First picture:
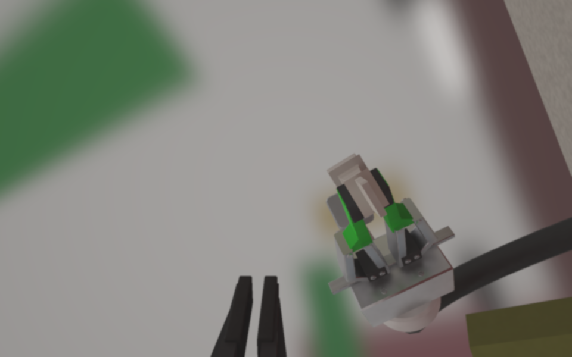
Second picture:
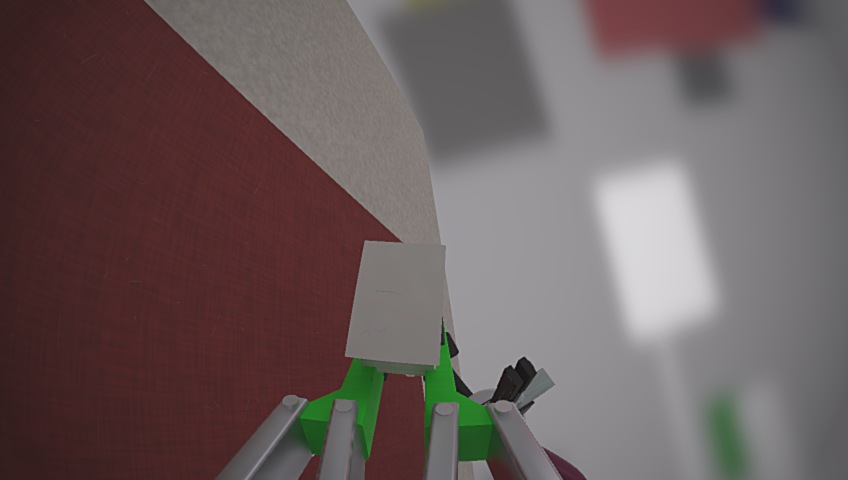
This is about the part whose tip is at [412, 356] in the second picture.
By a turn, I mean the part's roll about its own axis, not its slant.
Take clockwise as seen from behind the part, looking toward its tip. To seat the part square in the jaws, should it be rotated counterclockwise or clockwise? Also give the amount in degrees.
Counterclockwise, 4 degrees

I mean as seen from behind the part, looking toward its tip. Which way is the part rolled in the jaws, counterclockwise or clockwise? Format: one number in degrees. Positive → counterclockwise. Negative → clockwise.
-4

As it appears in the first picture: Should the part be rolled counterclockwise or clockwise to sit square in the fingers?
Clockwise

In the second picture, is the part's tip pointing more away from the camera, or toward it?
Away
